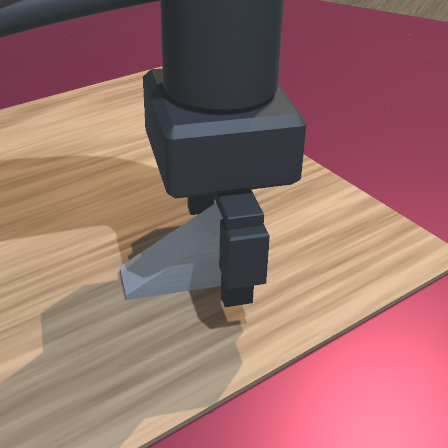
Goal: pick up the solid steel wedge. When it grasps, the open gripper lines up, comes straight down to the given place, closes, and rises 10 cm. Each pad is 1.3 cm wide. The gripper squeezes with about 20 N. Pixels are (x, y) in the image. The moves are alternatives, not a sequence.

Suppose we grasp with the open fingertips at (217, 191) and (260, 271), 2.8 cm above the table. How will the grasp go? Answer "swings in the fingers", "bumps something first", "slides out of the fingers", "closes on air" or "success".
success

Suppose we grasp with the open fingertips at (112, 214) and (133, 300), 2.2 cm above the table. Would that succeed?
No.

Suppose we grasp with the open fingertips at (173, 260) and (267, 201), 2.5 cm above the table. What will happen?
It slips out of the fingers as they lift.

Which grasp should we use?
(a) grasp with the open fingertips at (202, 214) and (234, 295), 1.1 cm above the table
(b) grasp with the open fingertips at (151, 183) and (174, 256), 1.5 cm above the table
(a)

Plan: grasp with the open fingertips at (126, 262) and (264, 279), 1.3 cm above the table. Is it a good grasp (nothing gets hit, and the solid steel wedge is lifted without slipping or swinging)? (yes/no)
no

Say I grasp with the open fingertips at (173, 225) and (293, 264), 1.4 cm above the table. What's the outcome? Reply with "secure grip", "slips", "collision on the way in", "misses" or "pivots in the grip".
slips
